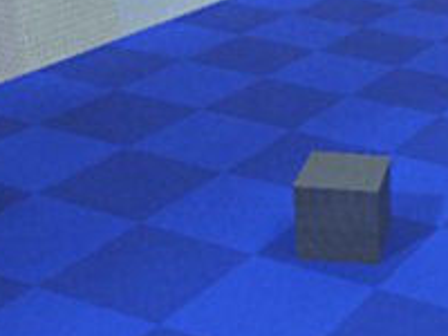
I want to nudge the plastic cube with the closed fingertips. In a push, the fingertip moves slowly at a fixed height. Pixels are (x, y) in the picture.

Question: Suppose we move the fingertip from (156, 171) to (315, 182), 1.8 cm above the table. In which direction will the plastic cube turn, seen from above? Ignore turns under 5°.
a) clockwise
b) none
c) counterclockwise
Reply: b
